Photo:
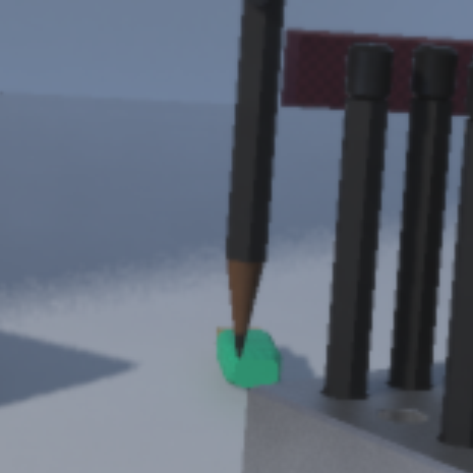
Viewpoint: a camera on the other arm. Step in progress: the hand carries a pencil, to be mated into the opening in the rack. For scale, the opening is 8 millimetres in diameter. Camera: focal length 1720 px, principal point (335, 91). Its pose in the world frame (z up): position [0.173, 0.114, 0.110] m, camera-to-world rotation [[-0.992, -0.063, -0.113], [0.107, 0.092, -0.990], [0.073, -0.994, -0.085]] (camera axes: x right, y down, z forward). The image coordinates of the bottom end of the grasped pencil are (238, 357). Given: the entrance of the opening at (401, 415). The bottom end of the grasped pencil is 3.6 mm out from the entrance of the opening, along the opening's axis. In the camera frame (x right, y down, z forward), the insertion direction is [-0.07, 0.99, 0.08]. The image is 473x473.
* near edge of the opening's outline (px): (402, 422)
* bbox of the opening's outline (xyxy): [376, 408, 427, 422]
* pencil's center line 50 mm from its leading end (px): (259, 59)
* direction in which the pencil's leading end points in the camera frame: [-0.07, 0.99, 0.08]
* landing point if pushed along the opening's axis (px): (237, 378)
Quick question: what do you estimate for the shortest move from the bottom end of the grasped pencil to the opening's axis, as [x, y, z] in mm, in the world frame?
[-25.1, 18.4, 0.0]
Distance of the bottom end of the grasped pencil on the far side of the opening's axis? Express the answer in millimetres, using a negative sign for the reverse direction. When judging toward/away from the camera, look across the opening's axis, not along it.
15
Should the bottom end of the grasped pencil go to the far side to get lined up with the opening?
no
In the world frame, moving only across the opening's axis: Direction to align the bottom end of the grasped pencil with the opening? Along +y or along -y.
+y
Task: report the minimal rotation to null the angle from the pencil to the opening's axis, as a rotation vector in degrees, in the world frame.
[0, 0, 0]
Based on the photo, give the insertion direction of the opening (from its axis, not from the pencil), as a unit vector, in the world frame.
[0.00, 0.00, -1.00]
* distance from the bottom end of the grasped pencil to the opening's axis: 31 mm
